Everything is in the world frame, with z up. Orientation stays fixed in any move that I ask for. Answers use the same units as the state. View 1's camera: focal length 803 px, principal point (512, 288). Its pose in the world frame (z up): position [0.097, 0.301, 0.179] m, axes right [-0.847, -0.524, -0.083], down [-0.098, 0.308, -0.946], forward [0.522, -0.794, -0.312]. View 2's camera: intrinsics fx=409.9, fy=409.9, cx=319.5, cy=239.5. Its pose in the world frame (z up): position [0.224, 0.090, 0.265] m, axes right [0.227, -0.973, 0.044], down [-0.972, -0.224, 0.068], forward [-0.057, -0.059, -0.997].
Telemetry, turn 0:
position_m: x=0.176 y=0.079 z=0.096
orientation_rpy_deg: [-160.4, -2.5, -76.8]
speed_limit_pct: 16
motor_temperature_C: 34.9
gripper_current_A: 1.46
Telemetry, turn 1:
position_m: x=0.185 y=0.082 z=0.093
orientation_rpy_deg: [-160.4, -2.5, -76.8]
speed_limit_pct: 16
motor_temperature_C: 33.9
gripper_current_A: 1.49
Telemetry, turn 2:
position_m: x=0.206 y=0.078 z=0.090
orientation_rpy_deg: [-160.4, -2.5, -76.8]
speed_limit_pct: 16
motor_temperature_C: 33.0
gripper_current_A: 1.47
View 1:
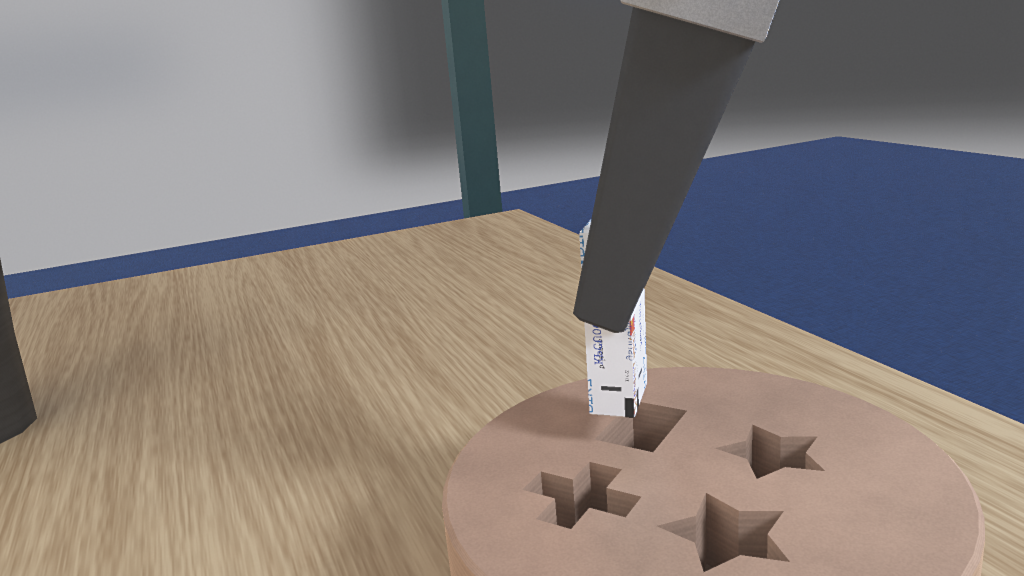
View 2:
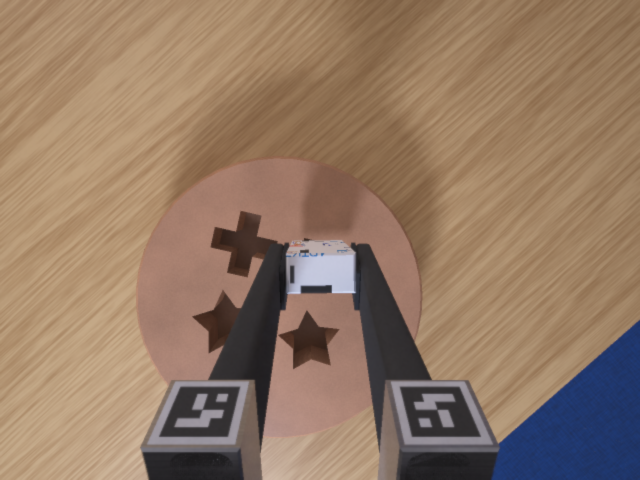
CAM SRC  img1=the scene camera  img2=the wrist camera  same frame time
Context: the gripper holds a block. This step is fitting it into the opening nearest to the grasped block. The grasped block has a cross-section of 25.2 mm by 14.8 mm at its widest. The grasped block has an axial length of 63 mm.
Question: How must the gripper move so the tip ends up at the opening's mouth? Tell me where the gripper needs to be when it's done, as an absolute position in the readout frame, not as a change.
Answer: x=0.201 y=0.070 z=0.078

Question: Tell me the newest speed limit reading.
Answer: 16%

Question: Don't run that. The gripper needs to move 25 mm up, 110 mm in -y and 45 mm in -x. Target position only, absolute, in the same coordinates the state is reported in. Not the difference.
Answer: x=0.161 y=-0.032 z=0.115

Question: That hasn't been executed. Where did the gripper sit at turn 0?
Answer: x=0.176 y=0.079 z=0.096
